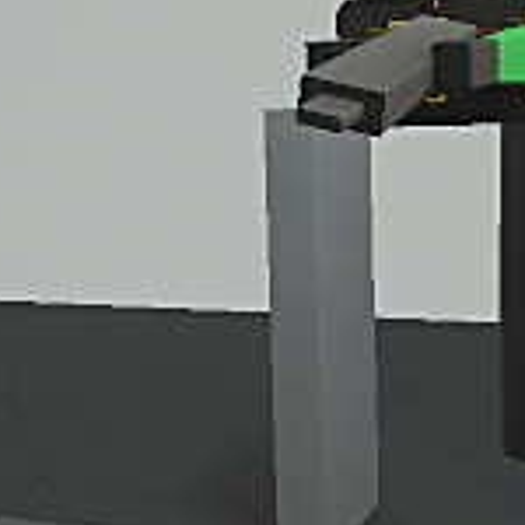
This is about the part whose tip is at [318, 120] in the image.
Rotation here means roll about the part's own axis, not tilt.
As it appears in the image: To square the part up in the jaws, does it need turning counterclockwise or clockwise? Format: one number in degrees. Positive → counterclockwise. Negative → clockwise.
+15

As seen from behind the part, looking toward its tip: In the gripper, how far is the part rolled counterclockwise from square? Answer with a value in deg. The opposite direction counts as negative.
+15

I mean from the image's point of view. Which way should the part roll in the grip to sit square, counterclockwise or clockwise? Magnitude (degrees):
counterclockwise, 15°
